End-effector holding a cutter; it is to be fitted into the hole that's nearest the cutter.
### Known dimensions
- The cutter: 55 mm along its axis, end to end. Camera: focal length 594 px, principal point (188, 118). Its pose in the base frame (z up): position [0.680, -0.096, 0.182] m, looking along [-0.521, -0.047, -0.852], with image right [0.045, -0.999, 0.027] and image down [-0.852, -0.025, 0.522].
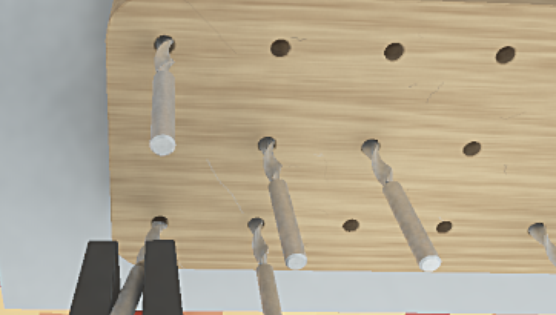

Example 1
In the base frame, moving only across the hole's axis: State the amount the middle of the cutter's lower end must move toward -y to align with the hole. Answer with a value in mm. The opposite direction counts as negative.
0.0

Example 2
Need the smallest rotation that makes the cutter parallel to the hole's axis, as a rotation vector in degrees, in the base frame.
[9, -20, 0]

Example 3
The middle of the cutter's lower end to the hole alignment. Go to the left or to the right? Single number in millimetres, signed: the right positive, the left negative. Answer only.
0.0

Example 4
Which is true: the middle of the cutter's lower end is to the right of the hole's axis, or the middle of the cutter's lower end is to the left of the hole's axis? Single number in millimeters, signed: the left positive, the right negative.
0.0

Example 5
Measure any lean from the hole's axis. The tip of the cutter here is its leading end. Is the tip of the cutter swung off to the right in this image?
Yes.

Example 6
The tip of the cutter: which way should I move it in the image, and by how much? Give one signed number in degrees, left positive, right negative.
8°

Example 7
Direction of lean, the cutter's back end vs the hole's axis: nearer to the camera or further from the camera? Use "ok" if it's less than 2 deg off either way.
Nearer

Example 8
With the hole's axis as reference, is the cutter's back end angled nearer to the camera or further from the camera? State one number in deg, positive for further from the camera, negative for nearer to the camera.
-20

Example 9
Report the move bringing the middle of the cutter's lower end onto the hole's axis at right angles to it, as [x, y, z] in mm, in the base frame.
[0.1, 0.0, 0.0]
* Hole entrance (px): (159, 223)
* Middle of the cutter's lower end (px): (159, 224)
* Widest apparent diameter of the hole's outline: 17 px
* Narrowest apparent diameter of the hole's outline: 12 px
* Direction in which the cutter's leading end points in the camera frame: [0.10, -0.19, 0.98]

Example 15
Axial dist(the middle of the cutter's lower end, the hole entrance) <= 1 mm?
Yes
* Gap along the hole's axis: 0.7 mm
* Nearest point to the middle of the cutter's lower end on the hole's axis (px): (159, 224)
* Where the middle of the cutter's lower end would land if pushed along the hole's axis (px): (160, 223)
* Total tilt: 22 deg
